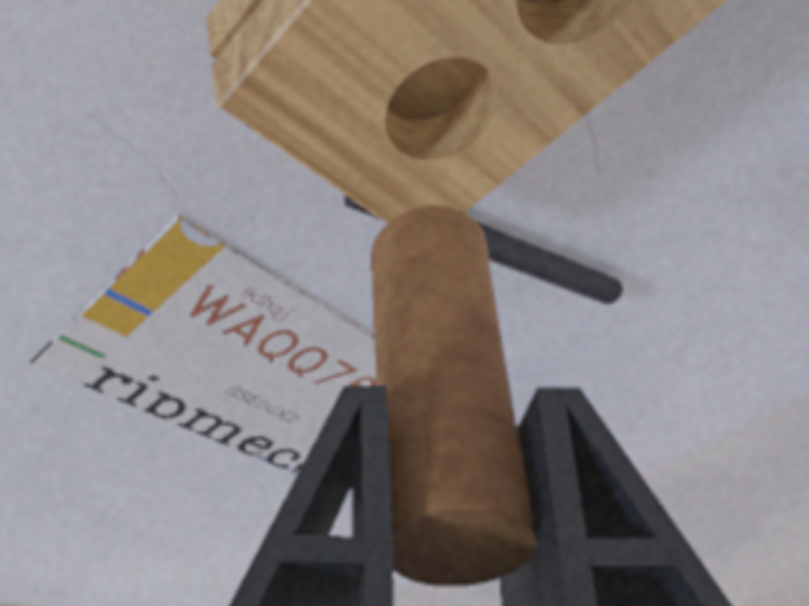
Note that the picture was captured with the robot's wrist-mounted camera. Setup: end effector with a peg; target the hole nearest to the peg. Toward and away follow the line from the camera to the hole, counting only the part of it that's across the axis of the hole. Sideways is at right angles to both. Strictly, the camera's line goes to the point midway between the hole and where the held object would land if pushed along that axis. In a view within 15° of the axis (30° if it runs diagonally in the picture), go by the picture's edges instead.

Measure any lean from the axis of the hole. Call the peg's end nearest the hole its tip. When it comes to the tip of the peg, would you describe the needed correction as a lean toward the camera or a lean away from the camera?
Toward

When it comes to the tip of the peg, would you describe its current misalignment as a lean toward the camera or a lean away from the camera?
Away

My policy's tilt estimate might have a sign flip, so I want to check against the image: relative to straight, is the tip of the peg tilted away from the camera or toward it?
The tip is tilted away from the camera.

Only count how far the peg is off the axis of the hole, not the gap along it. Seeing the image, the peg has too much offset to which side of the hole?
The left

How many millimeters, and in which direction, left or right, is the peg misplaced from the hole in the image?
5.7 mm, left

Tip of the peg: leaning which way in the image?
Right

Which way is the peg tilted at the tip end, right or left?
Right
